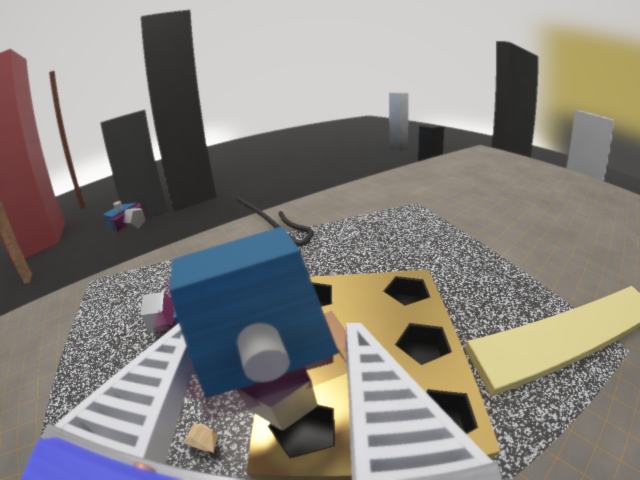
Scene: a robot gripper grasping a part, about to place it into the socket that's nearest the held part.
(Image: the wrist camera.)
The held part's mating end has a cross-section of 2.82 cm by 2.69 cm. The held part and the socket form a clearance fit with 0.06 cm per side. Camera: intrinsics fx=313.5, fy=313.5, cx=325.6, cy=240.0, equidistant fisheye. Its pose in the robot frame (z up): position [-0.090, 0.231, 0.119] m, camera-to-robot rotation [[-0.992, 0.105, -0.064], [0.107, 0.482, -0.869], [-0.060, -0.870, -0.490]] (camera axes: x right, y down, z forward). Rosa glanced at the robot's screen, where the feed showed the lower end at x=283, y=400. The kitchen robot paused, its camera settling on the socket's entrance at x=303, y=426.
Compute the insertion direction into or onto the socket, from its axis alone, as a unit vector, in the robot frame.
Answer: [0.00, 0.00, -1.00]

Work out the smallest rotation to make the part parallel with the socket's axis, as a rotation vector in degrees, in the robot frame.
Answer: [-2, -4, 0]

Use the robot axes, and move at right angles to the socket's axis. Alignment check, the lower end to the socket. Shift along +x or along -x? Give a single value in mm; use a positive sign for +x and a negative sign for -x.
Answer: -5.9

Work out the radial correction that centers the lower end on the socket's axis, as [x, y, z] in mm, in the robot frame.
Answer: [-5.9, 3.1, 0.0]

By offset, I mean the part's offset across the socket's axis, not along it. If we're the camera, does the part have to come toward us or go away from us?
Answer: toward us

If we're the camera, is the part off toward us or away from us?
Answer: away from us

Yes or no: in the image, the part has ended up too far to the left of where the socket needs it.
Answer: Yes

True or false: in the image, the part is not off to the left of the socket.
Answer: False

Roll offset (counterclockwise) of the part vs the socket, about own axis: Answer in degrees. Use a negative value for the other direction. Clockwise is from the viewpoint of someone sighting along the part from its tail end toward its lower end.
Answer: 22

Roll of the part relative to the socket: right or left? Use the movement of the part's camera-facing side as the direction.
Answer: Right

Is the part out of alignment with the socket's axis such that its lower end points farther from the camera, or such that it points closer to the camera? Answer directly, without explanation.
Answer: Closer
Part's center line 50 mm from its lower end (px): x=248, y=308
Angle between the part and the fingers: 92°
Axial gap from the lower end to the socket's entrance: 19.4 mm
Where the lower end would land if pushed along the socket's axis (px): x=290, y=421
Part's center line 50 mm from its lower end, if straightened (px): x=257, y=310
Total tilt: 4°
